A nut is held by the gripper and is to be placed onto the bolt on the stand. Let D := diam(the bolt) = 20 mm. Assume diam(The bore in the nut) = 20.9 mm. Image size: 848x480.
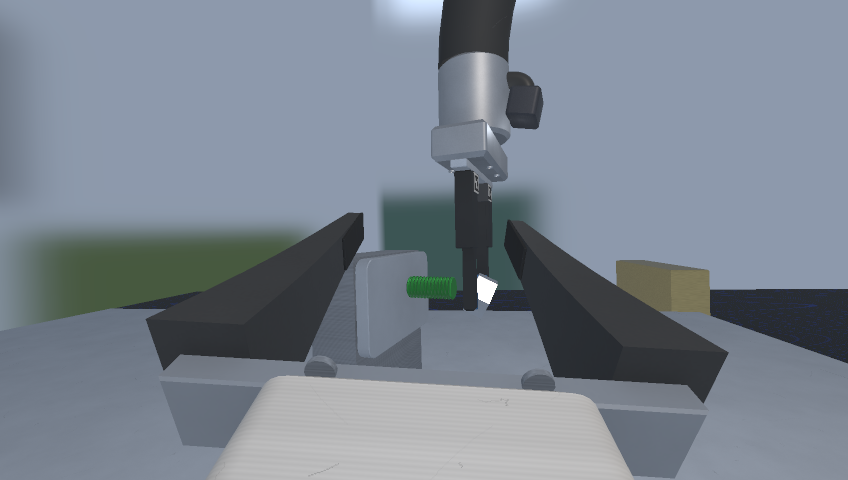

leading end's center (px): (471, 290)
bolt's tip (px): (453, 288)
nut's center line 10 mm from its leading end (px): (481, 295)
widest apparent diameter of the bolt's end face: 21 px
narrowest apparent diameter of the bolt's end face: 6 px
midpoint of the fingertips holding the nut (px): (477, 304)
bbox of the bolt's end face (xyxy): [450, 277, 456, 298]
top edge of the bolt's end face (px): (454, 277)
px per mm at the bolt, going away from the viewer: 0.3
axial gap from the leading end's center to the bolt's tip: 14 mm
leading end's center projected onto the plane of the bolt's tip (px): (455, 290)
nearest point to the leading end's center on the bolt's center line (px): (469, 288)
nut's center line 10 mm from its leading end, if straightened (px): (482, 291)
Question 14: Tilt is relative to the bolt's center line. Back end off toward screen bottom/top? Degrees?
Toward screen bottom, 24°
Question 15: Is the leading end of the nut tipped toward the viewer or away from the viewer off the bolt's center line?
toward
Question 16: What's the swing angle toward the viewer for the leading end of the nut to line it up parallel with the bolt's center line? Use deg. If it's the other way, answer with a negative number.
-15
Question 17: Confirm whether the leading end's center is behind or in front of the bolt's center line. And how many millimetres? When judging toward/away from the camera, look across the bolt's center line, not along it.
Hard to tell from this view: somewhere between 2 mm in front and 11 mm behind. A closer look or another angle would help.
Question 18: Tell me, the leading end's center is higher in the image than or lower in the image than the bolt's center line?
lower
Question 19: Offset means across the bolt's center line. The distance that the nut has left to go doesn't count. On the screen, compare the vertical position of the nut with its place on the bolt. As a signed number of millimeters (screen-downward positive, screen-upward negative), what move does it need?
-2 mm
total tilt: 28°
